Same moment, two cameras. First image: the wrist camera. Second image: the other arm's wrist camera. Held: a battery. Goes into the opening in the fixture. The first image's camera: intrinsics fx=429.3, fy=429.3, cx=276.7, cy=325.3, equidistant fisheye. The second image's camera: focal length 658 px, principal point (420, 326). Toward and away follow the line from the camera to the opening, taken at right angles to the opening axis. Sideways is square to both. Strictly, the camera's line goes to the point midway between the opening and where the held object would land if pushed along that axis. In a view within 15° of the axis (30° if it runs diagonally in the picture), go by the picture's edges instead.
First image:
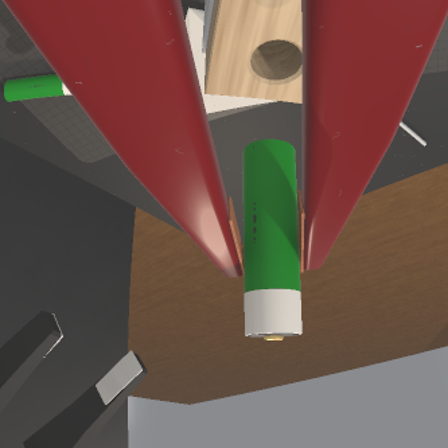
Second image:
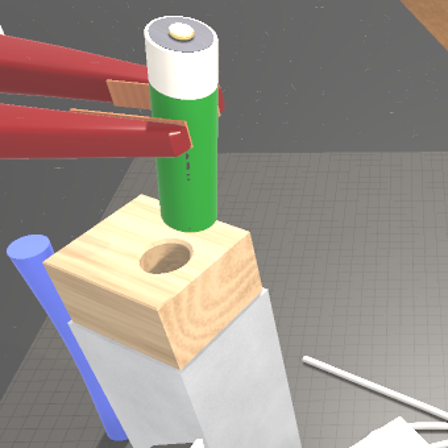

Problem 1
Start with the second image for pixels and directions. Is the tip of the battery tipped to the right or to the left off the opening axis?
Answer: Left

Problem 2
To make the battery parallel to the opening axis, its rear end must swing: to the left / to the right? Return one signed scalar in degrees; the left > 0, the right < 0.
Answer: 9

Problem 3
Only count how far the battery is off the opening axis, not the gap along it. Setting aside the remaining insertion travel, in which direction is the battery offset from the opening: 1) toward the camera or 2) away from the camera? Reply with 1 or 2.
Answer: 1

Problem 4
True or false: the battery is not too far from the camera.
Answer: True

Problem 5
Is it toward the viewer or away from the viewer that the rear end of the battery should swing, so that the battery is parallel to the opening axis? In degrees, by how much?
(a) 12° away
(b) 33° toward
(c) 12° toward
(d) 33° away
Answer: a

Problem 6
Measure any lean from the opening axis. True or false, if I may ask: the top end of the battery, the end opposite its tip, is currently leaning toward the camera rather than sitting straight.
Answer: True
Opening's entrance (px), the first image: (277, 62)
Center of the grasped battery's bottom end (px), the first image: (269, 150)
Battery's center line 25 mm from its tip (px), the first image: (270, 216)
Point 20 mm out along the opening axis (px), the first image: (282, 96)
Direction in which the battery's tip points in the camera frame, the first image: [-0.03, -1.00, 0.08]
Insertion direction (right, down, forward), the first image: [-0.09, -0.94, 0.33]
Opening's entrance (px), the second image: (164, 255)
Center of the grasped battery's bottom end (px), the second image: (189, 214)
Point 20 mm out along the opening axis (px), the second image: (148, 211)
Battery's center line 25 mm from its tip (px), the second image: (186, 155)
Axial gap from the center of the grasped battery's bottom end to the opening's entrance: 25.9 mm
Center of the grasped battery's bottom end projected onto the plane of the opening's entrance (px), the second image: (206, 272)
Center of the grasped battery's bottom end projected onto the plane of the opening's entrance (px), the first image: (263, 103)
